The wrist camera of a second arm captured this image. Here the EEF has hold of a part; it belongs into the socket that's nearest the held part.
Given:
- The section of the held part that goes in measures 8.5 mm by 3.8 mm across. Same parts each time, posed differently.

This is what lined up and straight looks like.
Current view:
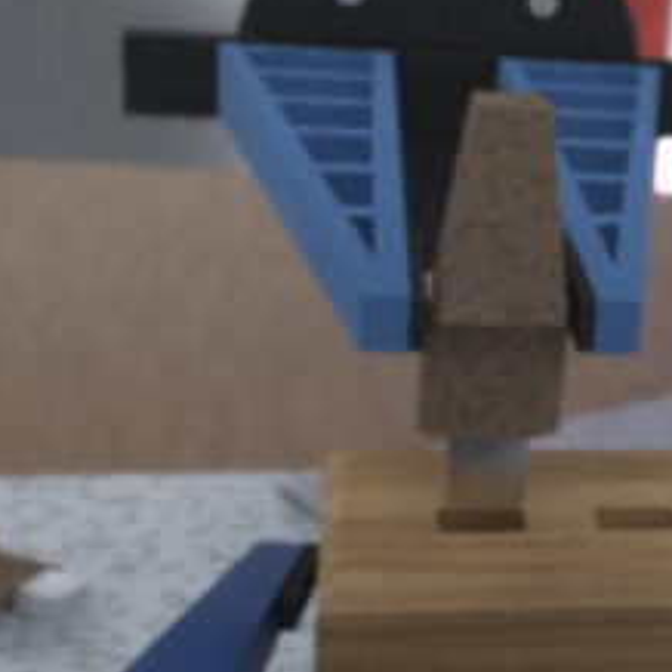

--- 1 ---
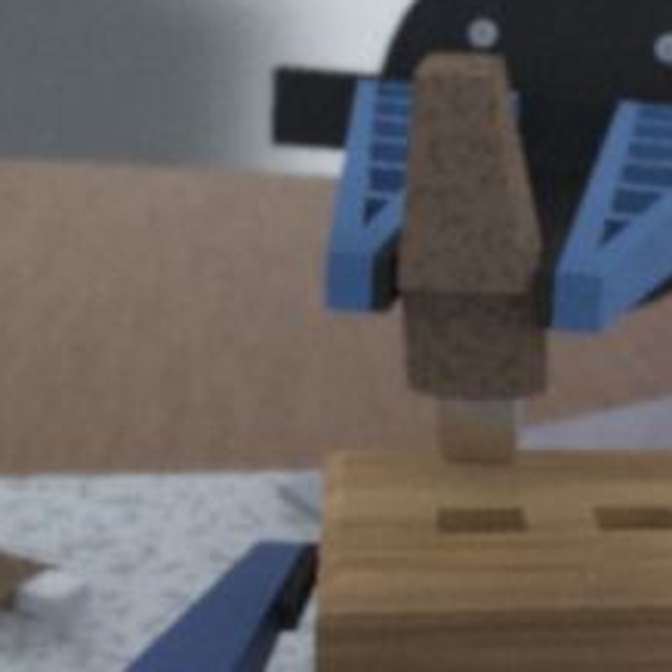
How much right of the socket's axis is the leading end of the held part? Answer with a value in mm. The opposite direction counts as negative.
-1

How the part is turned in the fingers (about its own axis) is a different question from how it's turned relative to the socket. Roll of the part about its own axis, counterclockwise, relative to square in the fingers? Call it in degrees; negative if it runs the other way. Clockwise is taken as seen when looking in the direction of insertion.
0

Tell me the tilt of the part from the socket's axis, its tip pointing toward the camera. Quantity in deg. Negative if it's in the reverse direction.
-6

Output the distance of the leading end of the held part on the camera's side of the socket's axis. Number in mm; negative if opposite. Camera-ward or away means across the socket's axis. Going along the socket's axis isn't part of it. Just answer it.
-3
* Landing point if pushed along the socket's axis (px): (478, 506)
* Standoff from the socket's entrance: 6 mm

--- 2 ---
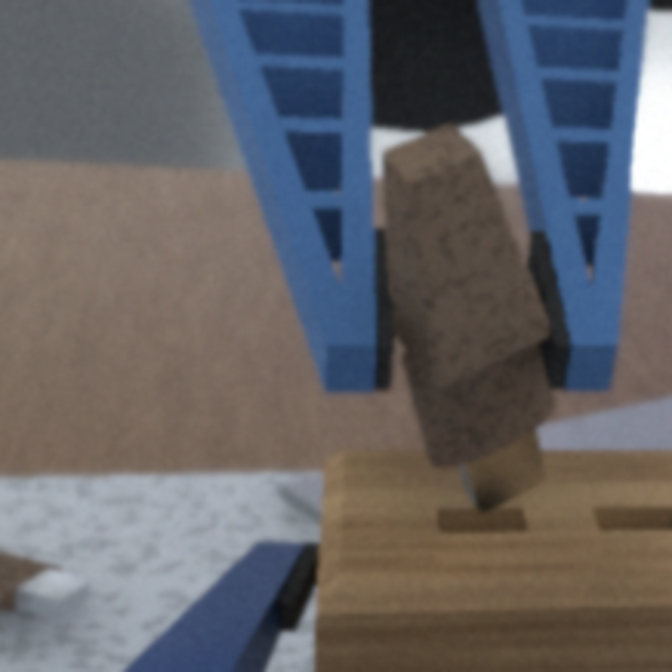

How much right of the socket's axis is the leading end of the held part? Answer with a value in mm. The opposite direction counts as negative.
+2

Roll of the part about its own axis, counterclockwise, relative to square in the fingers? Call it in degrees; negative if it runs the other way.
+22

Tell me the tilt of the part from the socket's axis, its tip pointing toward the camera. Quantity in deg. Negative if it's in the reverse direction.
-17

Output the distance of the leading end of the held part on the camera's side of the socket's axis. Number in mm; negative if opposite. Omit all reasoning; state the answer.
-3
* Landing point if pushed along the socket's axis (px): (504, 506)
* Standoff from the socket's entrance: 2 mm

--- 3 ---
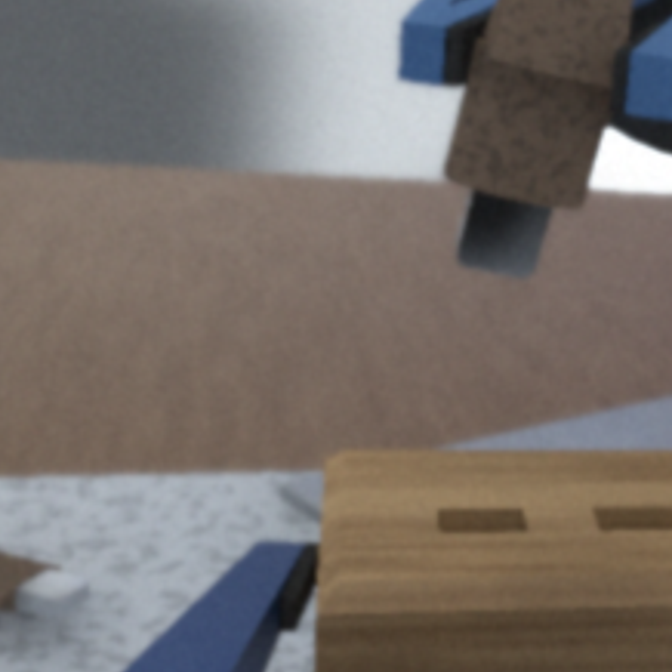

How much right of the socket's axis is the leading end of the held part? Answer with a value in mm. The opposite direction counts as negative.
-1

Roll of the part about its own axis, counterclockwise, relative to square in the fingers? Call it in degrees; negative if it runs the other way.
+22

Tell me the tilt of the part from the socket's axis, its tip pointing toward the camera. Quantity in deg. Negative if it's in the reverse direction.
-3

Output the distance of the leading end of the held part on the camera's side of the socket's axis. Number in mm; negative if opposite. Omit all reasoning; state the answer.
-4
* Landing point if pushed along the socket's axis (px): (475, 499)
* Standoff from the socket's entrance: 28 mm
